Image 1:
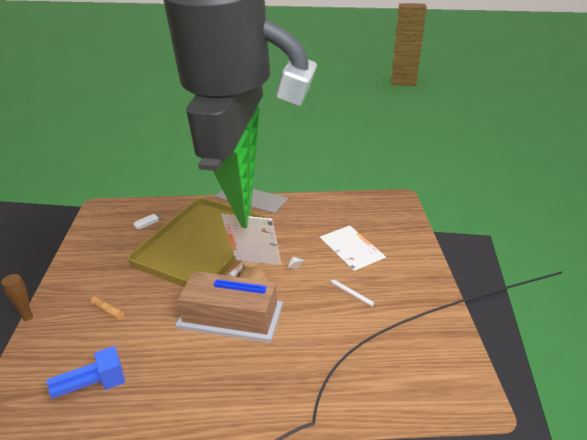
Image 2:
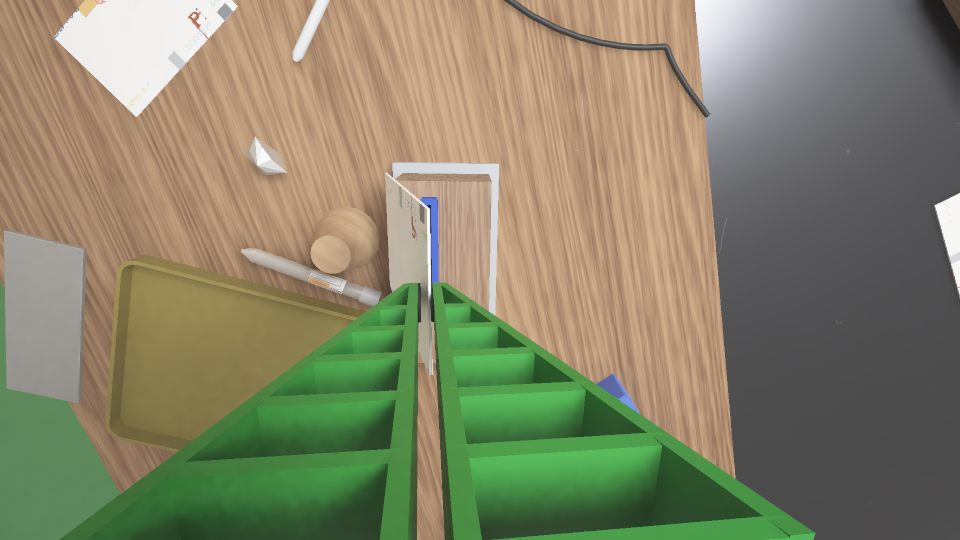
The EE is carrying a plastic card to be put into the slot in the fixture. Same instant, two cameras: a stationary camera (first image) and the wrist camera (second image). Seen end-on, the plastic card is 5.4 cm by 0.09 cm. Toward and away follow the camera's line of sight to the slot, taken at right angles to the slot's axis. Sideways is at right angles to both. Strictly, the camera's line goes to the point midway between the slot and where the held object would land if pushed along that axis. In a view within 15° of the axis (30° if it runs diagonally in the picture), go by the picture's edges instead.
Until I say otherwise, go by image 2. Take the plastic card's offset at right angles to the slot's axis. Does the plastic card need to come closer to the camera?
No.
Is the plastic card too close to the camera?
Yes.
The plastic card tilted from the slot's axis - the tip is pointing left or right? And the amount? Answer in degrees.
left, 16 deg
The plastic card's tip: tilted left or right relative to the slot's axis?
left
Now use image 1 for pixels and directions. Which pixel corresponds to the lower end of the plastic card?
(258, 262)
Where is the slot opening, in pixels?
(239, 285)
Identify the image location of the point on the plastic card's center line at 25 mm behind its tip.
(255, 250)
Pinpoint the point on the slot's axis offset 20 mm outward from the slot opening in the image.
(238, 272)
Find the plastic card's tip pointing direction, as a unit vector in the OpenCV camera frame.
[0.09, 0.61, 0.79]
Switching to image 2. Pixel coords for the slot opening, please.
(429, 257)
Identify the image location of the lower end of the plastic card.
(388, 231)
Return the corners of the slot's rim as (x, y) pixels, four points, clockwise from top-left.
(426, 205), (430, 205), (432, 305), (428, 305)
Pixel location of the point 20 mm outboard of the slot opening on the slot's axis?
(426, 268)
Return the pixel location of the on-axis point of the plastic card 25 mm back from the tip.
(397, 245)
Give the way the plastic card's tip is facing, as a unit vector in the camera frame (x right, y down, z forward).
[-0.32, -0.30, 0.90]
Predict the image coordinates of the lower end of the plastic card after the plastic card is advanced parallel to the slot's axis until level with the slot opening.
(395, 221)
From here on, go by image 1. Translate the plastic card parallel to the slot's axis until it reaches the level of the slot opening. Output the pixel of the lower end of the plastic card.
(259, 277)
